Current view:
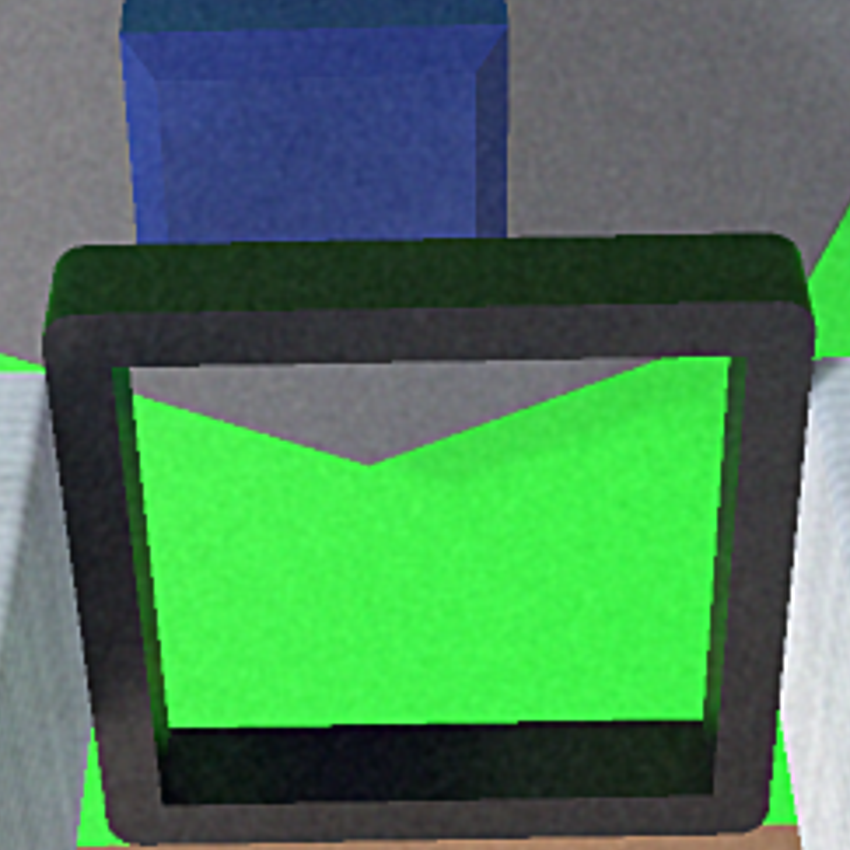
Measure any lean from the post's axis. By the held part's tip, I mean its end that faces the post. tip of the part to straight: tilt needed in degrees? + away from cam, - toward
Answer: +3.9°

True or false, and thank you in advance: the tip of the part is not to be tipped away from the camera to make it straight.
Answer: False

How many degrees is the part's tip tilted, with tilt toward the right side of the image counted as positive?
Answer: 1.5°

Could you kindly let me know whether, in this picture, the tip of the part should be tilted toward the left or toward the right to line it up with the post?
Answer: The tip should be tilted toward the left.

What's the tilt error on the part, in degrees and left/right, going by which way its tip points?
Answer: 1.5° right

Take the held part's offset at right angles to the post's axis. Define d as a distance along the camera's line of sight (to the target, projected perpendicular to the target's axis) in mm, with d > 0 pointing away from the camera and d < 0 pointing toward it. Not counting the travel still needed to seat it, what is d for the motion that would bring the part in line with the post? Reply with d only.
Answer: -12.7

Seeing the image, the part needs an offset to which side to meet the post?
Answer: The left

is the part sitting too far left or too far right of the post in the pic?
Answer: too far right
